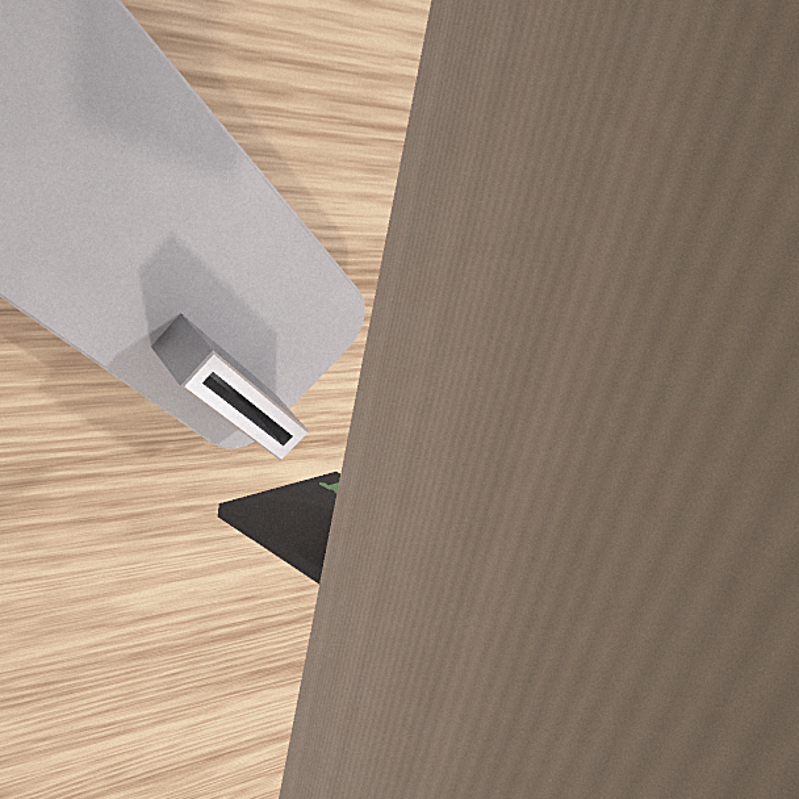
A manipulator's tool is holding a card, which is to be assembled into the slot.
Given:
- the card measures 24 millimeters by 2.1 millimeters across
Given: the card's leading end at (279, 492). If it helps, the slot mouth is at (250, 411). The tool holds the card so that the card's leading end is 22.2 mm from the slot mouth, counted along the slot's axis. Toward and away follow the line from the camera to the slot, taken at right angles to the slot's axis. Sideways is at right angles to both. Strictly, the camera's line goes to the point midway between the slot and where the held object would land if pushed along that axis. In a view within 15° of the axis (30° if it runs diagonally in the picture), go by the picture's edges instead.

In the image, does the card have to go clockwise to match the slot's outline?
Yes.
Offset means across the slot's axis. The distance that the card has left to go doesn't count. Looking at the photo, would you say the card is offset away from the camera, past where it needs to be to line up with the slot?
No
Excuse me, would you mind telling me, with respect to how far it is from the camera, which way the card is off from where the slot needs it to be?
Too near the camera
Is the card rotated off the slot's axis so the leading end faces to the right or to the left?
left
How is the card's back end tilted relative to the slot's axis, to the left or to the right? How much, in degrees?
right, 17°
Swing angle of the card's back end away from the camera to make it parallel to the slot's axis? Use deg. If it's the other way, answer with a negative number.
0
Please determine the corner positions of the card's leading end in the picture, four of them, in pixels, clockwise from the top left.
(218, 502), (335, 470), (333, 482), (216, 516)
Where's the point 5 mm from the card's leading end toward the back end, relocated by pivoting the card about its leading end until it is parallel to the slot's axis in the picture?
(295, 513)
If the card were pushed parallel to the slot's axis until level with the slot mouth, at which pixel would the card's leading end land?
(217, 412)
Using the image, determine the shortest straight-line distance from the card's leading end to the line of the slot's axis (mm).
6.5 mm
